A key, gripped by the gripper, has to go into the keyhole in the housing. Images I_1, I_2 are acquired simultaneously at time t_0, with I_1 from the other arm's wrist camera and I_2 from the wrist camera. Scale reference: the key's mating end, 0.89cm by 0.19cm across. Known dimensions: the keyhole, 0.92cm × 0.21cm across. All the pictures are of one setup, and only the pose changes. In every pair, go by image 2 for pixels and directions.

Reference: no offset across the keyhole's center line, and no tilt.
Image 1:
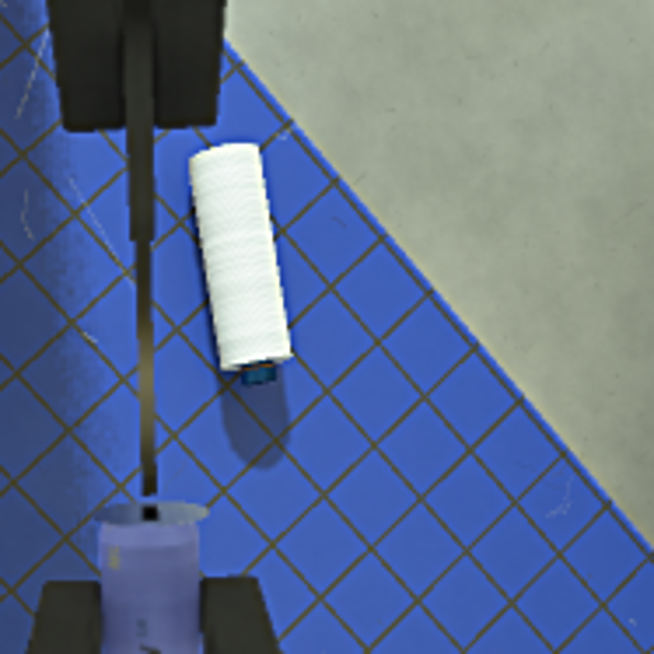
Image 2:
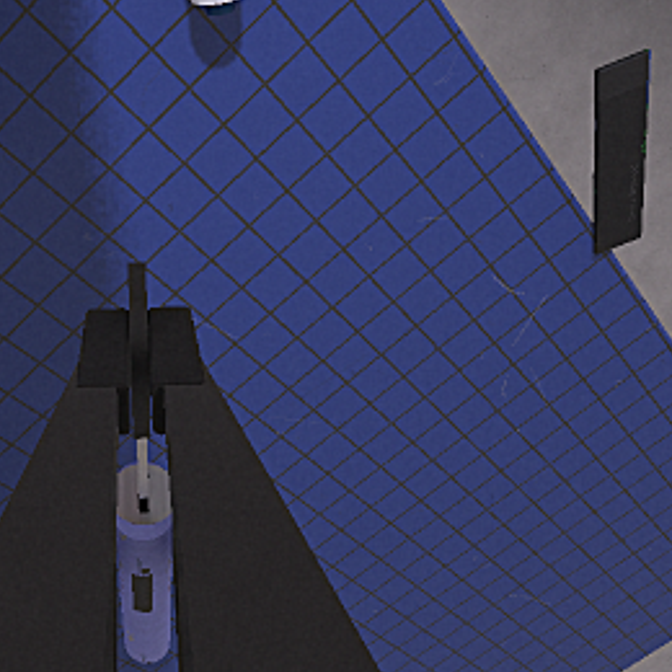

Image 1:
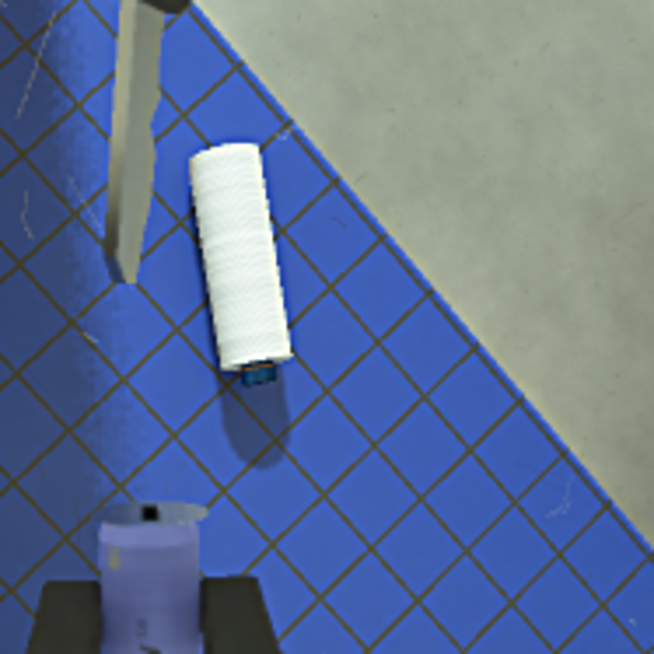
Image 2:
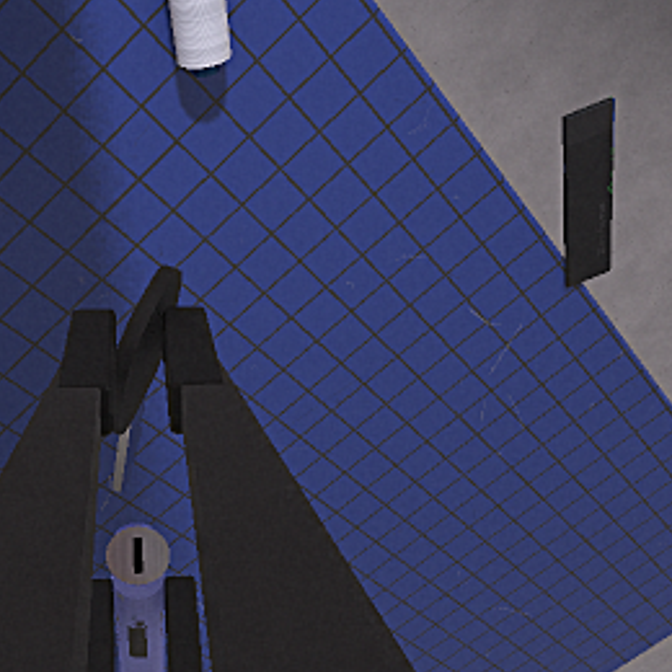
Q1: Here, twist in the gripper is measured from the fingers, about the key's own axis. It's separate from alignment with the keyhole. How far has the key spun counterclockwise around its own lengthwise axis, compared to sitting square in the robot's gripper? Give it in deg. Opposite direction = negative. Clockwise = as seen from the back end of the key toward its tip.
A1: -23.2

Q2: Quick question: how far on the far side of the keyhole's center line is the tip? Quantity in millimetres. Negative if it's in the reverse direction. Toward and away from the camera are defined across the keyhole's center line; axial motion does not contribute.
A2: 3

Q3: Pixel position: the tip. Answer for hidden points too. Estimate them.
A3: (123, 481)

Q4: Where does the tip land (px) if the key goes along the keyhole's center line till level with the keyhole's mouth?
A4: (127, 545)

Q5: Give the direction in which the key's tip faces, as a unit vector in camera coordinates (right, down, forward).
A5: [-0.06, 0.64, 0.77]

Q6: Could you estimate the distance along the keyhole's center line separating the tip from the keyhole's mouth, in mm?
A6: 28
